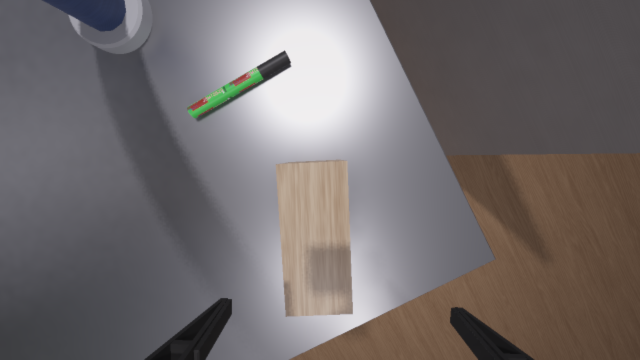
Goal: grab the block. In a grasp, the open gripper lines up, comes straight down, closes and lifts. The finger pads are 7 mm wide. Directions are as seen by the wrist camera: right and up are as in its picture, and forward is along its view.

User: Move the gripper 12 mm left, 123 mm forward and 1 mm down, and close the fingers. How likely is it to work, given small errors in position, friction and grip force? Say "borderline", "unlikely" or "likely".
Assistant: likely
